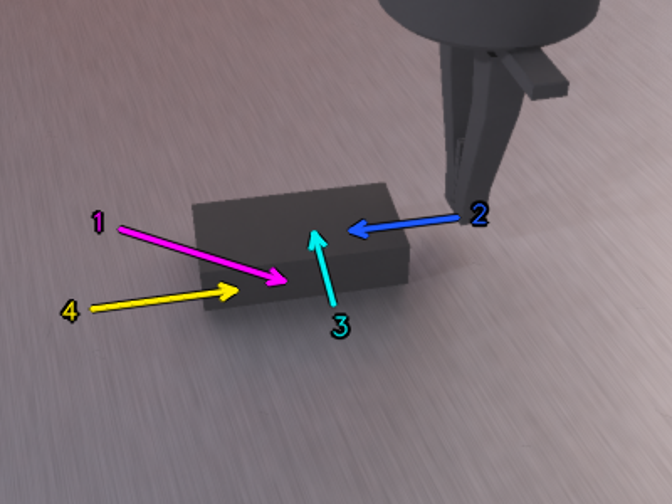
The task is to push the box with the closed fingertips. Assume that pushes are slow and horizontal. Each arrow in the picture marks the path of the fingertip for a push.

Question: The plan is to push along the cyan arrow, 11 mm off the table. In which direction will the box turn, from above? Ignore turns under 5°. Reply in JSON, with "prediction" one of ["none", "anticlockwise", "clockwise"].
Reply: {"prediction": "anticlockwise"}
